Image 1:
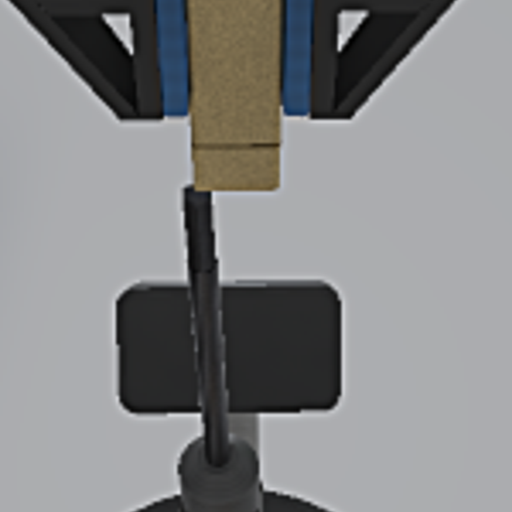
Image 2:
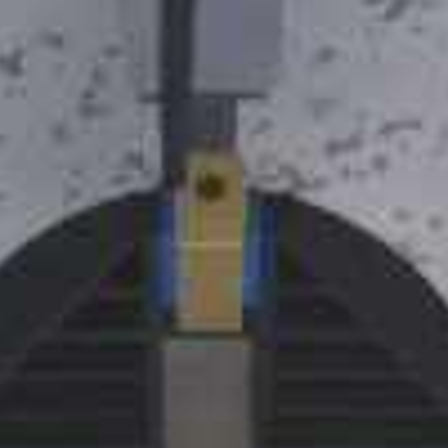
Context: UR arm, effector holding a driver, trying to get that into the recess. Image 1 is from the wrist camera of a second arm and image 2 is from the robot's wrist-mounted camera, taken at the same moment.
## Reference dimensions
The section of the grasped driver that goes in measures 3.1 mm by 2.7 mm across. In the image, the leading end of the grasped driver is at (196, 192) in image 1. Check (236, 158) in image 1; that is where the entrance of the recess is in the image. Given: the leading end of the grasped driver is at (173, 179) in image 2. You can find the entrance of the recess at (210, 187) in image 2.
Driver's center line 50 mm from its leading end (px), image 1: (218, 464)
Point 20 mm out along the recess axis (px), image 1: (237, 309)
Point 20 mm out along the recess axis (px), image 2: (211, 71)
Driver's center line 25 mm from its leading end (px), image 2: (177, 31)
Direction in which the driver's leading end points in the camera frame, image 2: [-0.01, 0.67, 0.74]
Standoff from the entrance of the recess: 8.5 mm
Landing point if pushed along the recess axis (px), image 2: (174, 225)
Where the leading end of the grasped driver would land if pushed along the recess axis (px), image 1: (193, 122)
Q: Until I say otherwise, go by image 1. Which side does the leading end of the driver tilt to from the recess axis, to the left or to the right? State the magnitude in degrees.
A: Left, 1.3°
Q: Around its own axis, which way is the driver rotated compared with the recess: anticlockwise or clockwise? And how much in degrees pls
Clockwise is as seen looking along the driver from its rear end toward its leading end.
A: Hard to tell from this view: somewhere between 11.0° clockwise and 21.0° anticlockwise. A closer look or another angle would help.
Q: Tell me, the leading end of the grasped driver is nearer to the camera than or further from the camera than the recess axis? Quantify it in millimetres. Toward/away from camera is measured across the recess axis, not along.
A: Further, 4.6 mm
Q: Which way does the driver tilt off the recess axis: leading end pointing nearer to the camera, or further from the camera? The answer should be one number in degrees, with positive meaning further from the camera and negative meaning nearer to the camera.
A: -2.4
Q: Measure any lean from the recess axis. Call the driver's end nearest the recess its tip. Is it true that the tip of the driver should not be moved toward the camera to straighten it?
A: Yes
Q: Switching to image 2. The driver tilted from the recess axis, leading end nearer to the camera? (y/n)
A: No
